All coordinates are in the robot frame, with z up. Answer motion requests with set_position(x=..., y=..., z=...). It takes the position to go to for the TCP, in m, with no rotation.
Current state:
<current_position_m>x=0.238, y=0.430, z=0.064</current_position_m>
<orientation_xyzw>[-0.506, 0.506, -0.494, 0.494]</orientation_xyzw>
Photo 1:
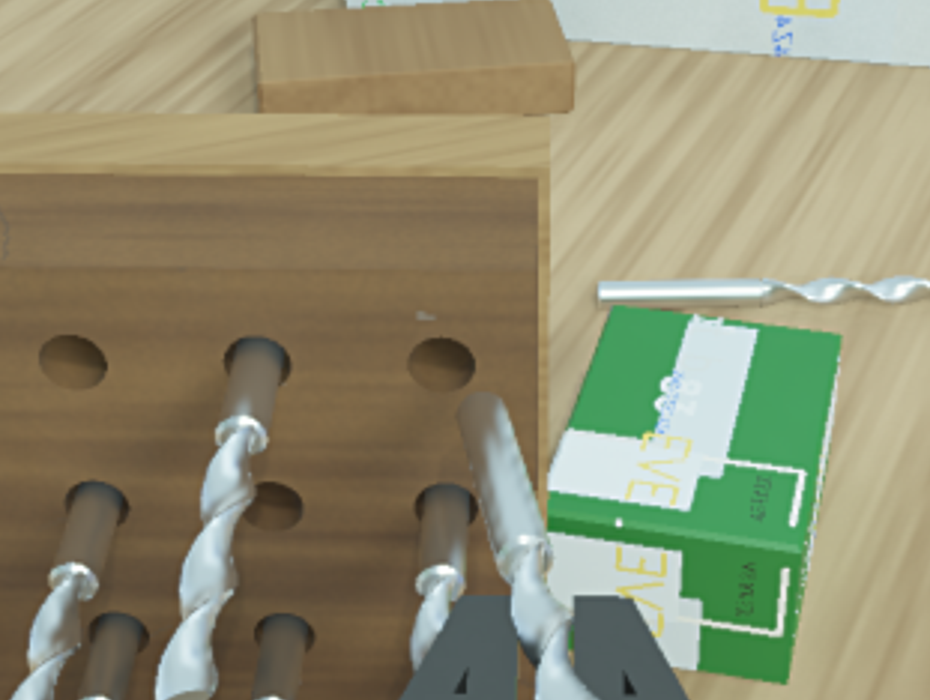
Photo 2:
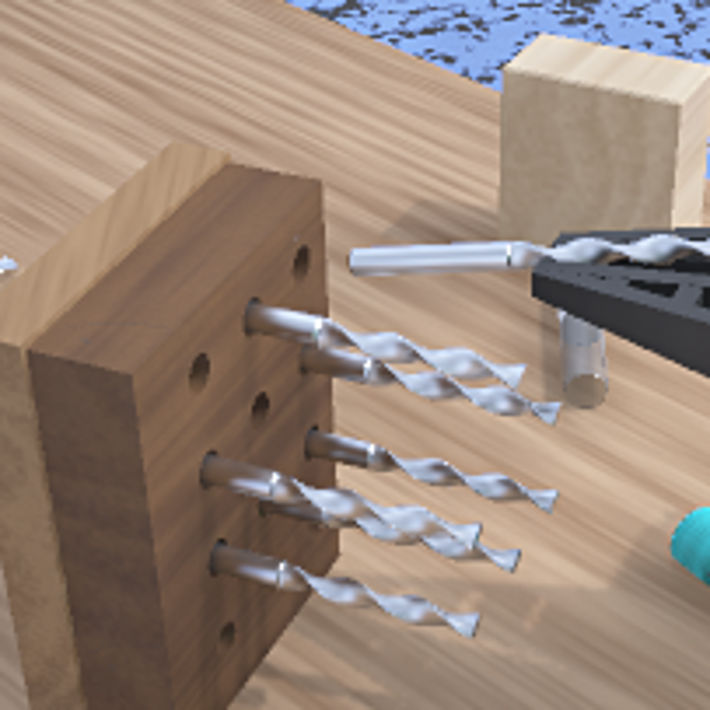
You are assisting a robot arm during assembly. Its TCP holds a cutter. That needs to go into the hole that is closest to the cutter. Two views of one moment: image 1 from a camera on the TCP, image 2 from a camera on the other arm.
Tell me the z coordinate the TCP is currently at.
0.064
